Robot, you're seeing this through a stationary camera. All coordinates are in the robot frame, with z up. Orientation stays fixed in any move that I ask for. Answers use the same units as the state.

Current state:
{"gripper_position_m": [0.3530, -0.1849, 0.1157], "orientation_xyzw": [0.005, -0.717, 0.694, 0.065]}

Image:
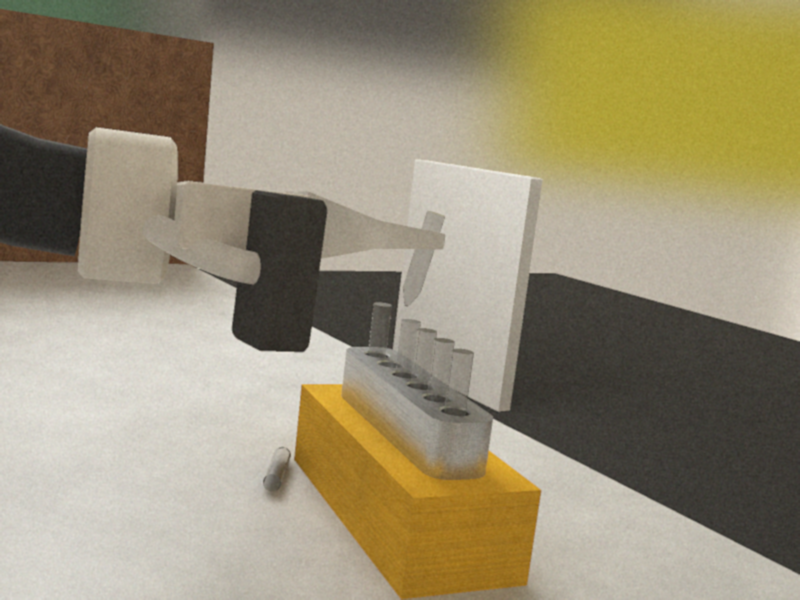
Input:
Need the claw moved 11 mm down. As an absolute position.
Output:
[0.3530, -0.1849, 0.1047]
